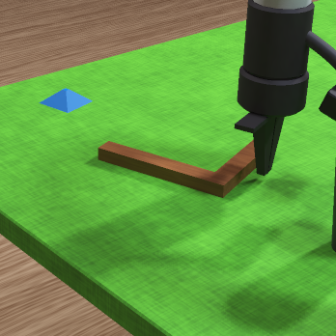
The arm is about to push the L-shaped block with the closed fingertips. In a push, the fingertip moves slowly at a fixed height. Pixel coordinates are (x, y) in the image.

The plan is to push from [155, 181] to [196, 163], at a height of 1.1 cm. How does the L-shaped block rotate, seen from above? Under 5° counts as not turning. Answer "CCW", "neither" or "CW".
neither
